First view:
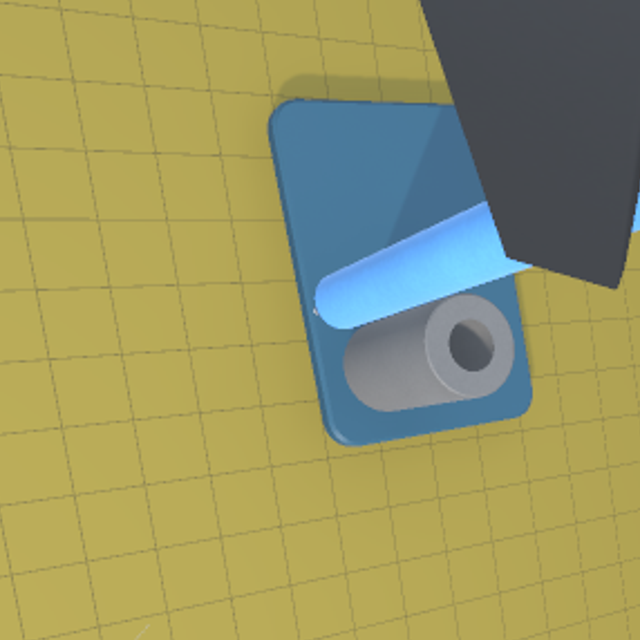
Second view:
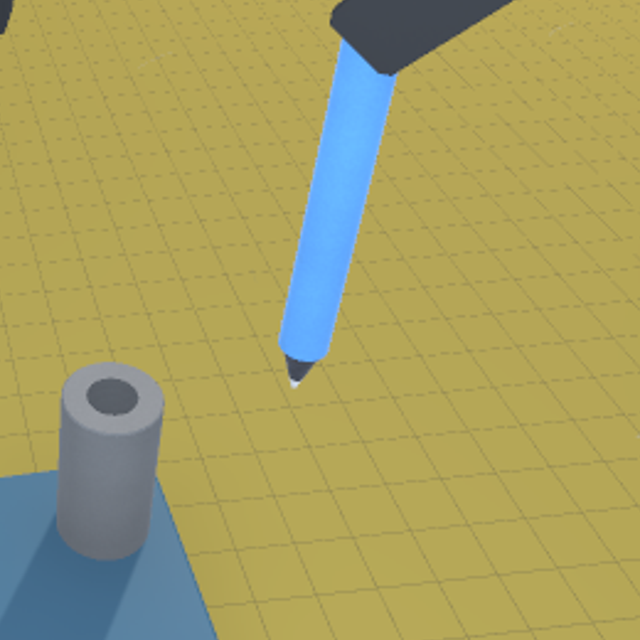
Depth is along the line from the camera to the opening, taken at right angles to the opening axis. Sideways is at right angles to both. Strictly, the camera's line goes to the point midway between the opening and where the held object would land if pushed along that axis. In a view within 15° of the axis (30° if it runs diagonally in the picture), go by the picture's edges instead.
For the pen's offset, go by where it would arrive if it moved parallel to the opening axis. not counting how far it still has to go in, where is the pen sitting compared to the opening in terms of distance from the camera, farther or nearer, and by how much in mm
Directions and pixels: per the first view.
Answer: nearer, 33 mm
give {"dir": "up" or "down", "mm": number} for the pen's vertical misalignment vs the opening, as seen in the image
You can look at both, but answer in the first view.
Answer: {"dir": "up", "mm": 15}
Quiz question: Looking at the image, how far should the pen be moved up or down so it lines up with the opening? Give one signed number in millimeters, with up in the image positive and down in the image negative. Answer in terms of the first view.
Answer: -15 mm
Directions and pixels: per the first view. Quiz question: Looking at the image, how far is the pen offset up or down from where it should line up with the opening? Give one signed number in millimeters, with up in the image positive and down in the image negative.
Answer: +15 mm
